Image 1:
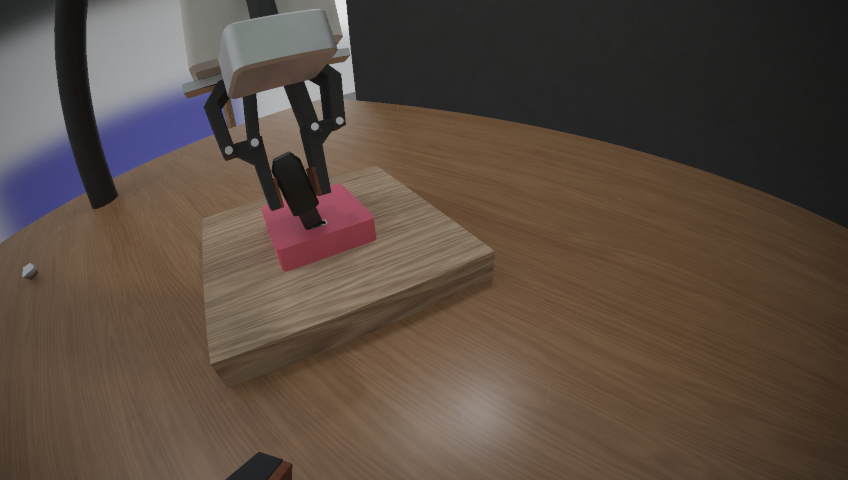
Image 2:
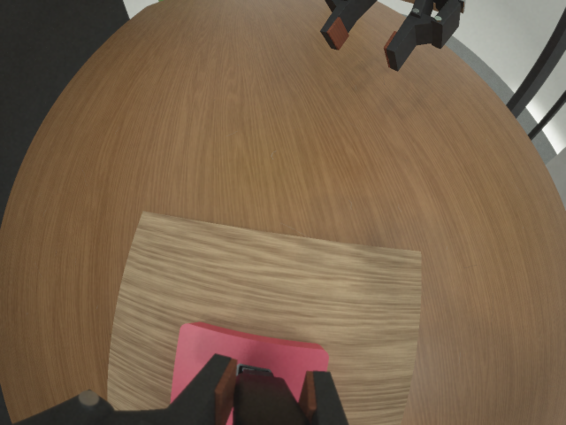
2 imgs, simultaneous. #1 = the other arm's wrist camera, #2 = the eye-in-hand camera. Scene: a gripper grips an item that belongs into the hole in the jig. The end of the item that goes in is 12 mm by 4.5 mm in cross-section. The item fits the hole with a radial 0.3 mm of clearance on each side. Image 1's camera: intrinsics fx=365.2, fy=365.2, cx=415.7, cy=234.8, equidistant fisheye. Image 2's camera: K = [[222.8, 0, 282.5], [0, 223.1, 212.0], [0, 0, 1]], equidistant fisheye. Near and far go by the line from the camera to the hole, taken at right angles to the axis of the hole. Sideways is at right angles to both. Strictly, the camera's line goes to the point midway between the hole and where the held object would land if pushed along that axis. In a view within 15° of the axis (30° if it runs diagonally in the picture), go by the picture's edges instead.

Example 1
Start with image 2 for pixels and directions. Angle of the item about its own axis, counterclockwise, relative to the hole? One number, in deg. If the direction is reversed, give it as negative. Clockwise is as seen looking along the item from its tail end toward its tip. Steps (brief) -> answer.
Across its tip, its midline runs from (242, 373) to (271, 376)
Matched to the hole, that would run from (242, 373) to (271, 376)
So it's rolled about 0°
Answer: 0

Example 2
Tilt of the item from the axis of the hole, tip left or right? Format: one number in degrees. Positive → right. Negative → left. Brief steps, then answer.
Tip at (257, 375)
30 mm back along its center line: (265, 409)
If it were straight, that would be at (245, 404)
The difference has a component of 20.6 px right
At about 3.56 px/mm, that's 20.6 / 3.56 = 5.8 mm
Its tail end leans asin(5.8 / 30) = 11° that way, so its tip points left
Answer: -11

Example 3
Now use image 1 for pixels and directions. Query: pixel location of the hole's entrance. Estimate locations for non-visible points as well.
(316, 224)

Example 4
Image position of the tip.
(313, 223)

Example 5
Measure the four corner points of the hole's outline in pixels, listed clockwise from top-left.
(305, 226), (324, 220), (326, 223), (307, 229)

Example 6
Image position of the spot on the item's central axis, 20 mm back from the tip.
(300, 197)

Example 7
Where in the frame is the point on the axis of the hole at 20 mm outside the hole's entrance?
(309, 196)

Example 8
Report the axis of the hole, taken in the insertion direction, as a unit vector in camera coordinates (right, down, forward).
[0.06, 0.84, 0.54]

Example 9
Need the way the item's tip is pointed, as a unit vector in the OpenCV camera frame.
[0.24, 0.78, 0.58]

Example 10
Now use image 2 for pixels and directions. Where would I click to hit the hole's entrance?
(253, 373)

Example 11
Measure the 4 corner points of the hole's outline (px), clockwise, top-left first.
(239, 365), (269, 371), (267, 381), (237, 375)

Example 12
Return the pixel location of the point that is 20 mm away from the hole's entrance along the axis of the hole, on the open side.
(245, 390)

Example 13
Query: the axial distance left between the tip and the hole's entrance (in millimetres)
1.3

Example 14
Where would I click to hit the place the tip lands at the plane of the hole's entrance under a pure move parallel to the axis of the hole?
(257, 374)

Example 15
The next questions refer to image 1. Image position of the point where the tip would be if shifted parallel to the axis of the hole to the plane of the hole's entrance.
(313, 225)

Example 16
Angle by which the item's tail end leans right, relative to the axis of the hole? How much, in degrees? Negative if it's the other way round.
-11

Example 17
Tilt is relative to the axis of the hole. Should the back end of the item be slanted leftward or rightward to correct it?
It should be slanted rightward.
